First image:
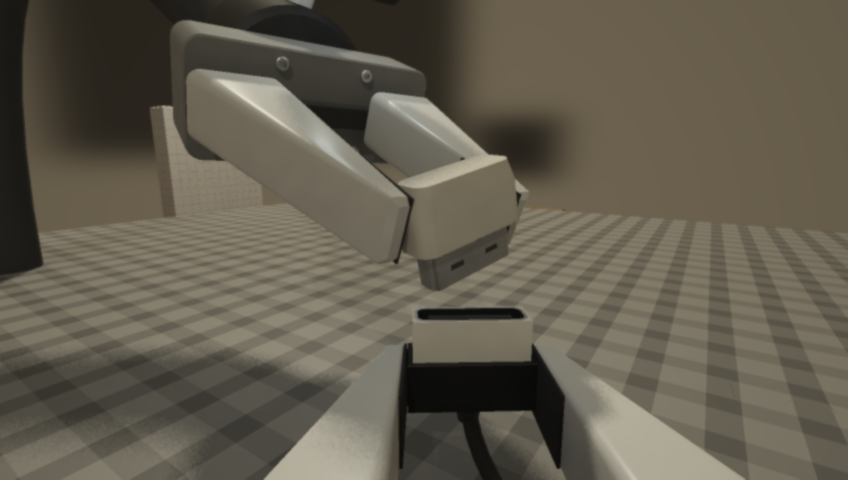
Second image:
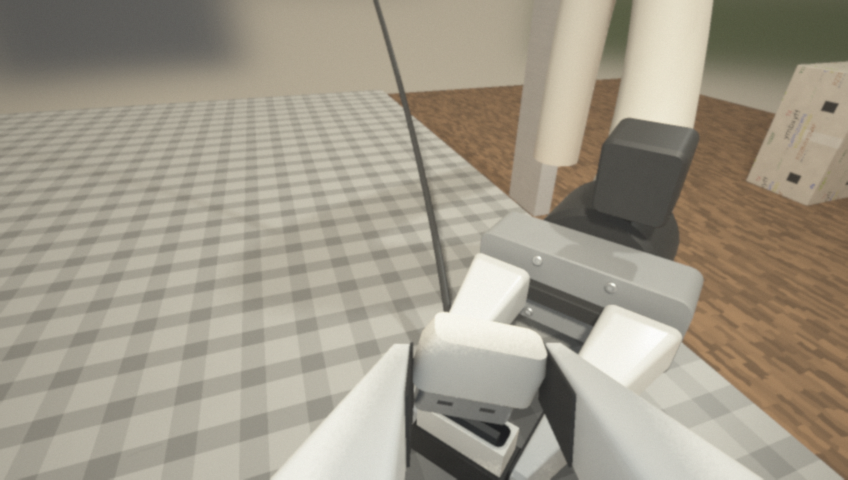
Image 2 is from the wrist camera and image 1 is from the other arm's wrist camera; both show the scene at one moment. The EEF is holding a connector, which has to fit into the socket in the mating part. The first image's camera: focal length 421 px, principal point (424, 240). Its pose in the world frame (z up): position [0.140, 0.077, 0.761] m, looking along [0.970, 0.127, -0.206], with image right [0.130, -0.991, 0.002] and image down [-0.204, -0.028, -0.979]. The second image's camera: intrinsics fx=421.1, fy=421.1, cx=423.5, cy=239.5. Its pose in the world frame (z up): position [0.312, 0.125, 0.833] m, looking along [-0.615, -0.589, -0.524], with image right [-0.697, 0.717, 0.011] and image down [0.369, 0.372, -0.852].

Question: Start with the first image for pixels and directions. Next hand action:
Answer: Swing the connector's rear end 7° right and 12° farther from the camera, pivoting on its leading end. Roll it 34° clockwise, as seen from its rear end. Shift the connector 1 mm right and 5 mm closer to the camera. Then push it straight in.
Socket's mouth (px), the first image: (470, 313)
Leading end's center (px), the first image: (466, 268)
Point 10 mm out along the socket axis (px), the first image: (470, 276)
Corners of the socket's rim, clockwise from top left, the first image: (417, 308), (518, 307), (526, 319), (417, 320)
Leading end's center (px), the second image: (460, 406)
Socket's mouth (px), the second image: (466, 415)
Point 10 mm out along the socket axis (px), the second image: (468, 394)
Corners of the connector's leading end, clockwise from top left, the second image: (414, 387), (503, 403), (508, 426), (413, 409)
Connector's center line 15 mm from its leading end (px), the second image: (476, 368)
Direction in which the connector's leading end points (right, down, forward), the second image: [-0.24, 0.85, 0.46]
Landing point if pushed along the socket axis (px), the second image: (458, 429)
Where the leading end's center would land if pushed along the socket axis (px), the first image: (465, 306)
